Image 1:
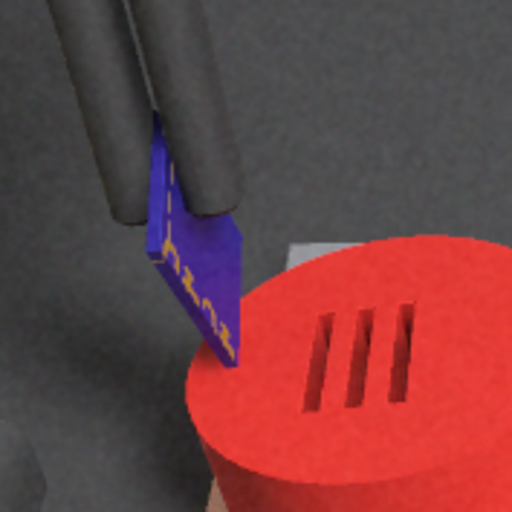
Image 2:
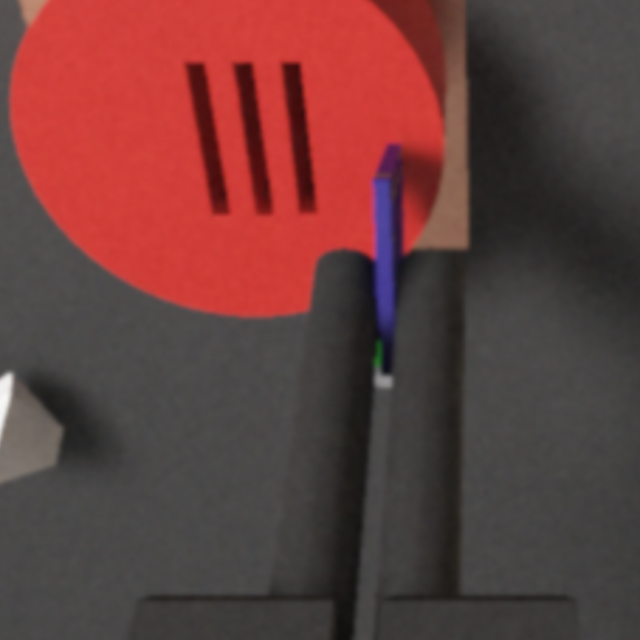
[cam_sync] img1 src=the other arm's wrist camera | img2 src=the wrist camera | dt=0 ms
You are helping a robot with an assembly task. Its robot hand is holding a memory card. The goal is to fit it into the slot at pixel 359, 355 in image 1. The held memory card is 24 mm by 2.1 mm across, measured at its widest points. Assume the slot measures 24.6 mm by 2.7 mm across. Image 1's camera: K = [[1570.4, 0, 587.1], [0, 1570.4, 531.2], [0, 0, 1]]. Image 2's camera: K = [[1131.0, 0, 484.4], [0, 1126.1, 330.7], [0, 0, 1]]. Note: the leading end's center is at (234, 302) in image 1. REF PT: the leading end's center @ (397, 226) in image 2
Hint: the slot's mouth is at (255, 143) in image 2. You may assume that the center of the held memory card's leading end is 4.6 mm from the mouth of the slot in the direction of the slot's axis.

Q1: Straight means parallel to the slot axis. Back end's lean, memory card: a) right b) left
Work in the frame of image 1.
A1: b
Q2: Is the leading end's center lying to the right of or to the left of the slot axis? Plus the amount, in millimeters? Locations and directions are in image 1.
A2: 15.7 mm left
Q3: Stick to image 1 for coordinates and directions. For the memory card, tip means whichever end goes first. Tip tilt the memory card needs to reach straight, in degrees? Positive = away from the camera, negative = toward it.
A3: -21°
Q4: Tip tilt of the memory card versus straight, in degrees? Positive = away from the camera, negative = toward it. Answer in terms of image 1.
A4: +21°
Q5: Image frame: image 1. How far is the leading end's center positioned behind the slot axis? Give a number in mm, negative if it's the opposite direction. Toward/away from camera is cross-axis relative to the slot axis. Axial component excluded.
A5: 16.3
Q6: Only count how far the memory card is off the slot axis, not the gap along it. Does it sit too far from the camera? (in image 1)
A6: Yes.
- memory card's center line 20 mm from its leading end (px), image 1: (188, 228)
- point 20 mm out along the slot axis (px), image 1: (327, 244)
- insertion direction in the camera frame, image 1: [0.12, 0.71, 0.69]
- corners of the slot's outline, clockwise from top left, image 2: (233, 63), (253, 63), (275, 216), (257, 216)
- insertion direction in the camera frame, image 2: [-0.01, -0.63, 0.78]
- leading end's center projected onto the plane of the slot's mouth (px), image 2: (398, 209)
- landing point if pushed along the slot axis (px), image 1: (242, 325)
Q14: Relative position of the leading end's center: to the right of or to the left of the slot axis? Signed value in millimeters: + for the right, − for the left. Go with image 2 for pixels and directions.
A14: 21.8
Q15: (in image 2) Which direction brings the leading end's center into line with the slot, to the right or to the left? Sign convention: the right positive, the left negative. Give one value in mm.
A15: -21.8
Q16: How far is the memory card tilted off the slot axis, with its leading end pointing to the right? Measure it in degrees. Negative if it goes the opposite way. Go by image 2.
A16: 4
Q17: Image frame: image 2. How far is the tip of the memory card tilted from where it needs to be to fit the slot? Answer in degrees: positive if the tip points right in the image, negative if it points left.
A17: +4°
